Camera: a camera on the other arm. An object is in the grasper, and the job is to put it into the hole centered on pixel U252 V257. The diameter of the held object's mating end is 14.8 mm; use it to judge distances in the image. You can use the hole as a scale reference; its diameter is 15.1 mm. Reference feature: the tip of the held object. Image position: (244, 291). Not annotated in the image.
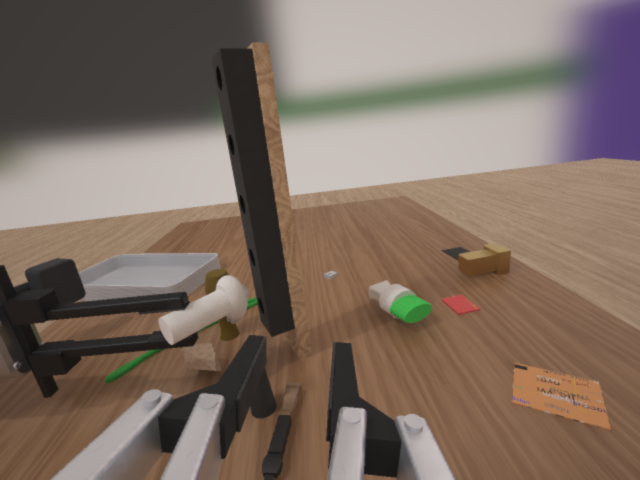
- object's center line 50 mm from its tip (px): (187, 320)
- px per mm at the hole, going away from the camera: 0.3
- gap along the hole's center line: 11.2 mm
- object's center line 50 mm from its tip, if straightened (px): (179, 310)
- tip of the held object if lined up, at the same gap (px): (238, 261)
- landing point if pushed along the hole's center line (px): (258, 286)
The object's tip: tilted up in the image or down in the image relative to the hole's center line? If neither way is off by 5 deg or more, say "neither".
up
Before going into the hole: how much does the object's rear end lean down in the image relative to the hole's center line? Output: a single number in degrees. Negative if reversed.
9
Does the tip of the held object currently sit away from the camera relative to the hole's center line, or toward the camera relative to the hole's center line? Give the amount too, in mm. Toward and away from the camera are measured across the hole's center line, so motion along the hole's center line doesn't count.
Hard to tell from this view: probably between 2.0 mm away and 19.0 mm away. I'd look again from closer, or from another side.
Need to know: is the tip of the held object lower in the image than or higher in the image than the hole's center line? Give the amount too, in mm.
lower, 24.3 mm
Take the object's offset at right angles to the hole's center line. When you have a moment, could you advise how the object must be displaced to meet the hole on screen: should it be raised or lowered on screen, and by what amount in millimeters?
Raised, 24.3 mm
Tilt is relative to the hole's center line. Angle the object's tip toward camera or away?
toward
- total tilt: 21 deg
